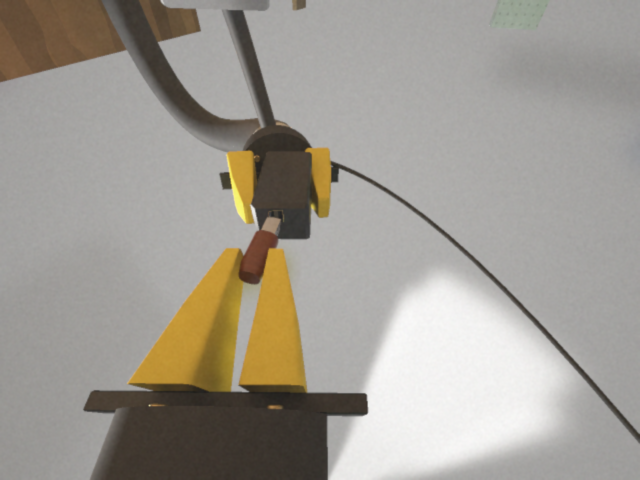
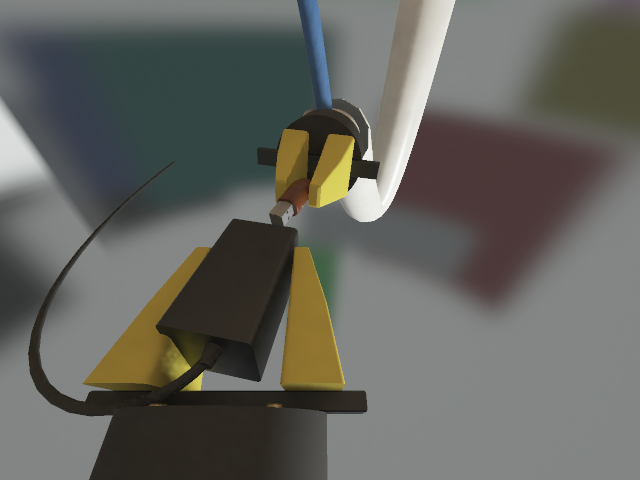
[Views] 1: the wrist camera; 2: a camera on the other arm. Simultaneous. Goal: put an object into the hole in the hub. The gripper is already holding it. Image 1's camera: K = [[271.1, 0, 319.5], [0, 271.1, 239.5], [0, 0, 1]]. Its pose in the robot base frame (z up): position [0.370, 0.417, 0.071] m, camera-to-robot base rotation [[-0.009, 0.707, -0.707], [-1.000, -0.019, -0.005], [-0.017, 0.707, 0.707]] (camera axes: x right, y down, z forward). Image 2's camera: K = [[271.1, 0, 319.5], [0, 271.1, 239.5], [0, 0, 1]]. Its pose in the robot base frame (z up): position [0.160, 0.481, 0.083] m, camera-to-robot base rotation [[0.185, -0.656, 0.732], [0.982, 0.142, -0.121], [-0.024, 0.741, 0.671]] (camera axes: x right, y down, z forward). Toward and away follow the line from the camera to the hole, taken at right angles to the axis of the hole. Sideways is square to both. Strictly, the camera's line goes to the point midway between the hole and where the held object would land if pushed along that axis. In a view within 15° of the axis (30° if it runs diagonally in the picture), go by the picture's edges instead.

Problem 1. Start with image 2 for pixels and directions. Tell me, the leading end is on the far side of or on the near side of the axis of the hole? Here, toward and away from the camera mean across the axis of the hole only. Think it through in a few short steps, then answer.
Image 2: leading end at (276, 220), hole at (271, 233)
Image 1: leading end at (273, 222), hole at (276, 216)
Let g be the gap along the axis, d the offset away from image 2's camera, and s the offset to the right in image 2
s ≈ -0.8 mm
In image 2 it looks 6.8 mm out along the axis: 0.7 g - 0.71 d = 6.8
In image 1 it looks 3.7 mm out along the axis: 0.67 g + 0.58 d + 0.46 s = 3.7
Solving: g = 7.7 mm, d = -1.9 mm
Final answer: near side
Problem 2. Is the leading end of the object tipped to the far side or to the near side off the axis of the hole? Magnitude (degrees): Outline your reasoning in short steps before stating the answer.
Leading end at (276, 220)
30 mm back along its center line: (300, 191)
If it were straight, that would be at (292, 190)
The difference has a component of 3.5 px to the near side
At about 1.44 px/mm, that's 3.5 / 1.44 = 2.4 mm
Its tail end leans asin(2.4 / 30) = 5° that way, so its leading end points to the far side
Final answer: far side, 5°
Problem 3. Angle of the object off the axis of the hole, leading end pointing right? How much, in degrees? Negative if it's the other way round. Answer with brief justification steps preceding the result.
Leading end at (276, 220)
30 mm back along its center line: (300, 191)
If it were straight, that would be at (292, 190)
The difference has a component of 7.5 px right
At about 1.75 px/mm, that's 7.5 / 1.75 = 4.3 mm
Its tail end leans asin(4.3 / 30) = 8° that way, so its leading end points left
Final answer: -8
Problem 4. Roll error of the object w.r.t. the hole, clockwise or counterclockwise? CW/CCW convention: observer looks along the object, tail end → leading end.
clockwise
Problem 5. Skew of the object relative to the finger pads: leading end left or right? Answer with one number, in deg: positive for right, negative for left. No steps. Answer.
-9
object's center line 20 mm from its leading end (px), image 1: (261, 249)
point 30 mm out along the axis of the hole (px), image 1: (268, 256)
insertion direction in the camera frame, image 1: [0.01, -0.72, 0.70]
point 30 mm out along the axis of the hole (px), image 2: (288, 200)
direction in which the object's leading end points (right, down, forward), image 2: [-0.34, 0.62, -0.70]
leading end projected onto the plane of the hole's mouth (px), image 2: (271, 230)
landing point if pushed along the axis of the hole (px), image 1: (275, 213)
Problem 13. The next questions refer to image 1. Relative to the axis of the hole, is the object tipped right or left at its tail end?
left
